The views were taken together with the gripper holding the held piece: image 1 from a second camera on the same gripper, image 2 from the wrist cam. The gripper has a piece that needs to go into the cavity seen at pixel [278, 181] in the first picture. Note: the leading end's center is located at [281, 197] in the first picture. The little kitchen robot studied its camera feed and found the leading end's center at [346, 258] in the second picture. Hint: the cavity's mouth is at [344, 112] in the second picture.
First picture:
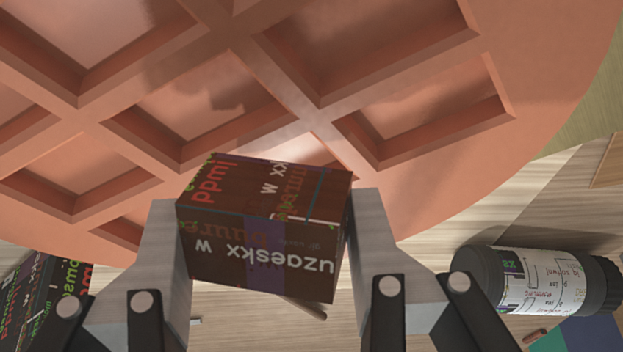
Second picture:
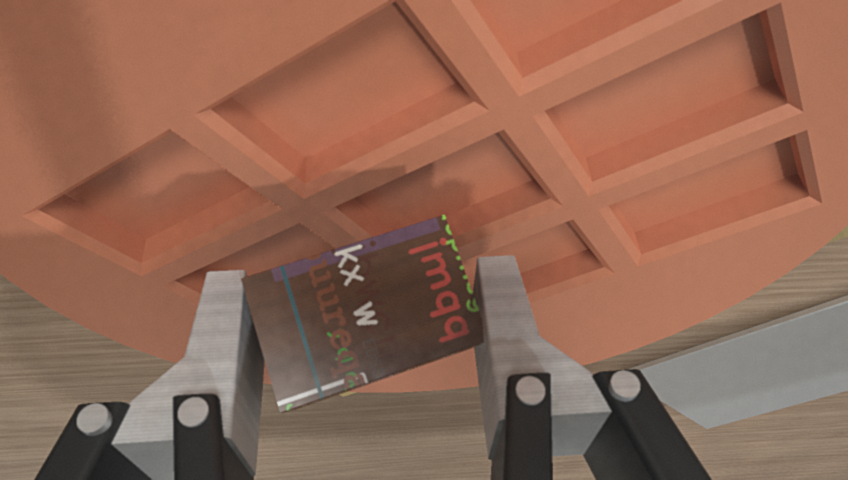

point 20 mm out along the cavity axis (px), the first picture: [279, 234]
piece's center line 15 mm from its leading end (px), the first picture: [266, 231]
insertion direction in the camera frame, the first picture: [-0.07, -0.82, 0.57]
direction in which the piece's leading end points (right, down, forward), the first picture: [0.20, -0.53, 0.82]
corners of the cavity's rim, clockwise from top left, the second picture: [209, 116], [396, 8], [475, 109], [305, 190]
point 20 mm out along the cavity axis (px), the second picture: [344, 196]
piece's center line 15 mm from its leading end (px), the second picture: [370, 331]
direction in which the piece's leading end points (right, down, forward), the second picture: [-0.32, -0.93, 0.18]
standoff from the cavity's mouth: 19.4 mm
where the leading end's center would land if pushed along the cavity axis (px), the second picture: [346, 182]
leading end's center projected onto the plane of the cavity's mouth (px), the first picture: [279, 142]
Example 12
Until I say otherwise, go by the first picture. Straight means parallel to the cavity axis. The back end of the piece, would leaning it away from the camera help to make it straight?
Yes
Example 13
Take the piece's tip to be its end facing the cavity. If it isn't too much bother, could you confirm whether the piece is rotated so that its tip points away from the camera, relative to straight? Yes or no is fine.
Yes
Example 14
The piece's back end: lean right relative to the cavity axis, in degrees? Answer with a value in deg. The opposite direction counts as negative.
-16.0
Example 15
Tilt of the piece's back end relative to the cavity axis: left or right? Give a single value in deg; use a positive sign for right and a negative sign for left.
-16.0
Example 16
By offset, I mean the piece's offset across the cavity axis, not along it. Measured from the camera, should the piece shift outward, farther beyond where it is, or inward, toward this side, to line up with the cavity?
Outward
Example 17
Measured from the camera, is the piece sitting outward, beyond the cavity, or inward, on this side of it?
Inward
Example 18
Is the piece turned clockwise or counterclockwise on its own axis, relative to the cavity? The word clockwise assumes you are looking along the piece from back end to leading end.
clockwise
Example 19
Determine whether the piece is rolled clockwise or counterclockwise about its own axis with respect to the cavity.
clockwise
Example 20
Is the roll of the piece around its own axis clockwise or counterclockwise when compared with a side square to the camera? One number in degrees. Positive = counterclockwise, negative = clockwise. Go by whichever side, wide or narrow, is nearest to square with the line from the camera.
+19.1
